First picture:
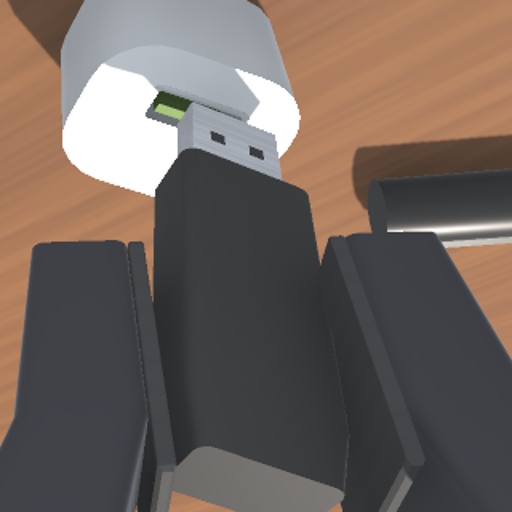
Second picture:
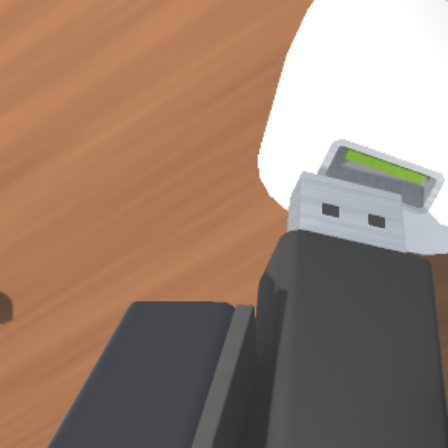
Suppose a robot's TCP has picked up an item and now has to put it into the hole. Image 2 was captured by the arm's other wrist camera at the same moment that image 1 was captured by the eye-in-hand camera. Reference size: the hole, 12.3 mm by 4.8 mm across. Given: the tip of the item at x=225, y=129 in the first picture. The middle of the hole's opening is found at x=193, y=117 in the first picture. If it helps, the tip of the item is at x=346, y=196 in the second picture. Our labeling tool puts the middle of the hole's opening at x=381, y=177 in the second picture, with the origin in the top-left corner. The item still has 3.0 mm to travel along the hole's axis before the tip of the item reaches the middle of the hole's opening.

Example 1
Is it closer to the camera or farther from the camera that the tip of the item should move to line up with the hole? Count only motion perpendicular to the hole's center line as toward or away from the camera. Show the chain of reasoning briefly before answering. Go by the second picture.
The second picture: leading end at x=346, y=196, hole at x=381, y=177
The first picture: leading end at x=225, y=129, hole at x=193, y=117
Let g be the gap along the axis, d the offset away from the second picture's camera, and s the offset to the right in the second picture
s ≈ -3.7 mm
In the second picture it looks 2.4 mm out along the axis: 0.61 g + 0.79 d + 0.02 s = 2.4
In the first picture it looks 2.4 mm out along the axis: 0.65 g - 0.71 d - 0.26 s = 2.4
Solving: g = 3.1 mm, d = 0.8 mm
=> closer
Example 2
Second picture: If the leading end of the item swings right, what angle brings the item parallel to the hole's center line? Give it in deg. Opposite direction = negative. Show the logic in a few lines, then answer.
Leading end at x=346, y=196
30 mm back along its center line: x=347, y=419
If it were straight, that would be at x=312, y=412
The difference has a component of 36.1 px right
At about 11.28 px/mm, that's 36.1 / 11.28 = 3.2 mm
Its tail end leans asin(3.2 / 30) = 6° that way, so its leading end points left
=> +6
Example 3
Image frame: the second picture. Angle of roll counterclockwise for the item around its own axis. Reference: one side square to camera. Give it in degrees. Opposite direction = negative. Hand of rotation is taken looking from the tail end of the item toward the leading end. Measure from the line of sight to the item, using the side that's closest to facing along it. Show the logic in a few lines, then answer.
Across its leading end, its midline runs from x=295, y=184 to x=395, y=208
Square to the camera, that would run from x=292, y=199 to x=398, y=193
So it's rolled about 21° clockwise
=> -21
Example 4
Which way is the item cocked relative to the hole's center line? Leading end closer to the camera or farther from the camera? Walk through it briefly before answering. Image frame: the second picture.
Leading end at x=346, y=196
30 mm back along its center line: x=347, y=419
If it were straight, that would be at x=312, y=412
The difference has a component of 6.5 px farther from the camera
At about 8.17 px/mm, that's 6.5 / 8.17 = 0.8 mm
Its tail end leans asin(0.8 / 30) = 2° that way, so its leading end points closer to the camera
=> closer
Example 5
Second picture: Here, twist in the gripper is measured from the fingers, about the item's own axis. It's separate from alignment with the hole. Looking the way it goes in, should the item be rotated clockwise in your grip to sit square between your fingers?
No
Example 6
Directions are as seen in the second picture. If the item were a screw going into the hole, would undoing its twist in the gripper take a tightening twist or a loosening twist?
It would take a loosening twist of 23 degrees.
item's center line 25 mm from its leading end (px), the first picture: x=236, y=273
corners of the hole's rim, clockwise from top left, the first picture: x=159, y=89, x=243, y=118, x=224, y=143, x=142, y=116
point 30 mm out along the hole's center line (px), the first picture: x=226, y=296
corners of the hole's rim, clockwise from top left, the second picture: x=340, y=144, x=438, y=178, x=421, y=209, x=324, y=175
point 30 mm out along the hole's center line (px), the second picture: x=358, y=381
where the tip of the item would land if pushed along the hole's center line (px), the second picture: x=348, y=179
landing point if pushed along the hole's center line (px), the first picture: x=222, y=114
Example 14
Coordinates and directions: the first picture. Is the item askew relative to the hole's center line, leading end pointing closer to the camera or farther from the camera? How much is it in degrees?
4° farther
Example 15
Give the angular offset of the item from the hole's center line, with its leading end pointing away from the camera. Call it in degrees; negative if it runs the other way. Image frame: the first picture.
+4
